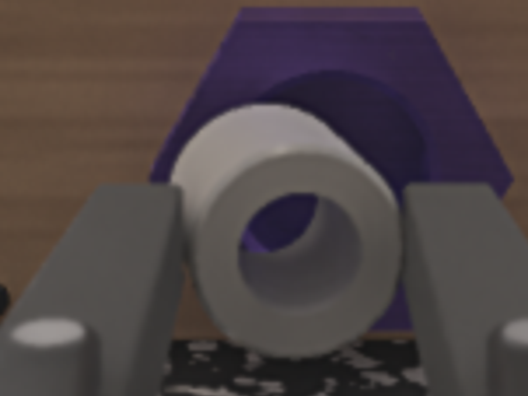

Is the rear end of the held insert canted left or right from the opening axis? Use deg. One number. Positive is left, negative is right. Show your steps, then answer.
Leading end at [264, 199]
20 mm back along its center line: [294, 245]
If it were straight, that would be at [260, 253]
The difference has a component of 34.7 px right
At about 10.23 px/mm, that's 34.7 / 10.23 = 3.4 mm
Its rear end leans asin(3.4 / 20) = 10° that way, so its leading end points left
Answer: -10
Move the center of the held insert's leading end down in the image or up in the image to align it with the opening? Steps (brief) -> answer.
Leading end at [264, 199], opening at [331, 179]
Gap along the axis ≈ 5.5 mm
Pushed straight in, it lands at [265, 186]
Its miss has a component of 7.7 px down in the image
Scale that way ≈ 8.5 px/mm
Offset = 7.7 / 8.5 = 0.9 mm
Answer: up
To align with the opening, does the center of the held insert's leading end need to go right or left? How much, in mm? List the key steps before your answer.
Leading end at [264, 199], opening at [331, 179]
Gap along the axis ≈ 5.5 mm
Pushed straight in, it lands at [265, 186]
Its miss has a component of 66.1 px left
Scale that way ≈ 8.75 px/mm
Offset = 66.1 / 8.75 = 7.6 mm
Answer: right, 7.6 mm
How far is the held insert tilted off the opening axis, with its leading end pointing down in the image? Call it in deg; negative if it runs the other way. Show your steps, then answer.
Leading end at [264, 199]
20 mm back along its center line: [294, 245]
If it were straight, that would be at [260, 253]
The difference has a component of 6.6 px up in the image
At about 9.85 px/mm, that's 6.6 / 9.85 = 0.7 mm
Its rear end leans asin(0.7 / 20) = 2° that way, so its leading end points down in the image
Answer: 2
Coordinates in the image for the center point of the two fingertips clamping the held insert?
[293, 236]
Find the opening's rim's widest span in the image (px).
200 px
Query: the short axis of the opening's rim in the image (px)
194 px
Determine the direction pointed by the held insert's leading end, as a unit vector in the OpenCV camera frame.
[-0.17, -0.16, 0.97]
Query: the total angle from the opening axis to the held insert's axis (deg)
10 degrees
